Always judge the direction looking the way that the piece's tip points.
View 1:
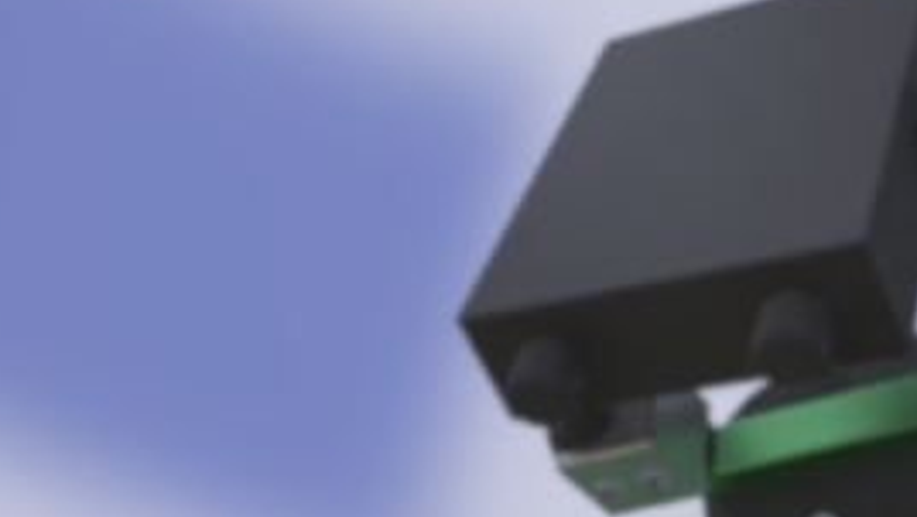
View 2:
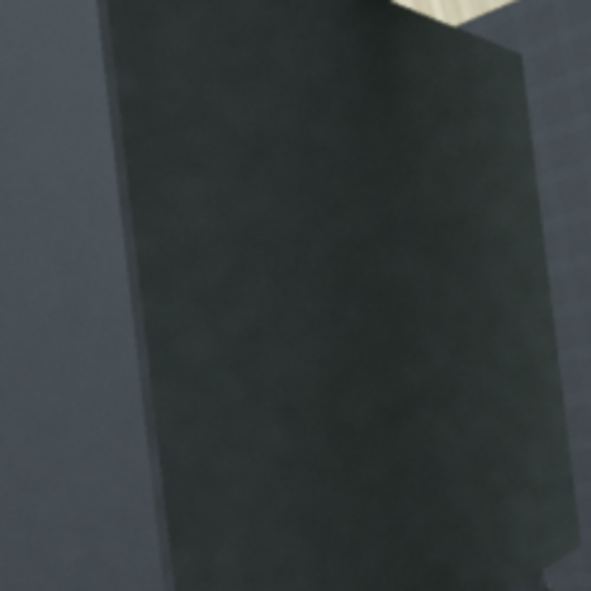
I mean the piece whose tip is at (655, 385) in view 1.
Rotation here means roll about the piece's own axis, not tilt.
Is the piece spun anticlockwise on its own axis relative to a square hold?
Yes
